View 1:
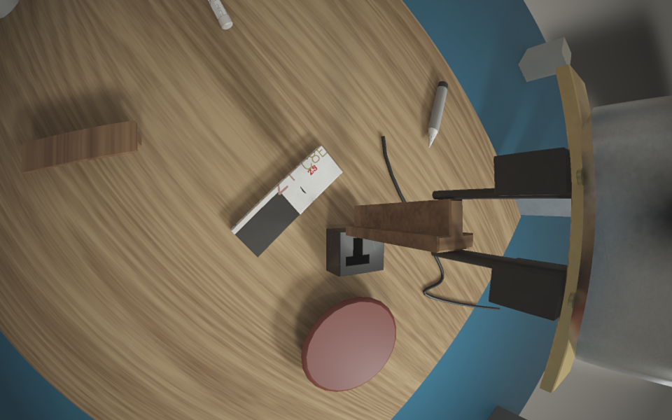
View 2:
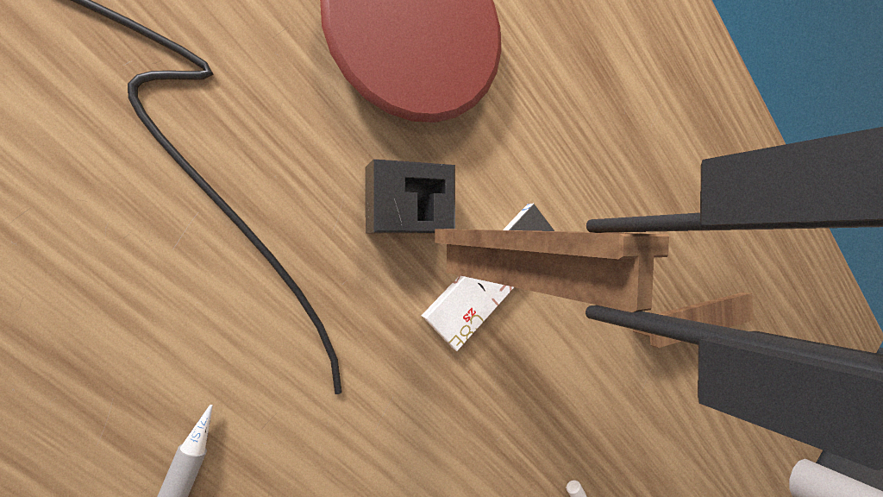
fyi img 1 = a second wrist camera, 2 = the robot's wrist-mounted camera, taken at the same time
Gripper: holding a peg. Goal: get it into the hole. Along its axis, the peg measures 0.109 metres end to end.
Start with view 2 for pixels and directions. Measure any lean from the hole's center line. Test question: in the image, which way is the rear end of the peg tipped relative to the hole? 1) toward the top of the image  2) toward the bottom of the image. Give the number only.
2
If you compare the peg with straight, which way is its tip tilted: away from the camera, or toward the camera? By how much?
Toward the camera, 8 degrees
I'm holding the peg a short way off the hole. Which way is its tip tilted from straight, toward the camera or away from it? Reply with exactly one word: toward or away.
toward
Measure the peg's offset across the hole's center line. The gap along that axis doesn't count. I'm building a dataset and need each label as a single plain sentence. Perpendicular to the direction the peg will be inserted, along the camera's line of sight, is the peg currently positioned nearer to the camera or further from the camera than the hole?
It is positioned further from the camera.
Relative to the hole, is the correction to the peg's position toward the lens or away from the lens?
Toward the lens
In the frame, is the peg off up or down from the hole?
down
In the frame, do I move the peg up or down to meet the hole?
up
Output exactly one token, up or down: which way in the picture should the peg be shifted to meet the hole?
up
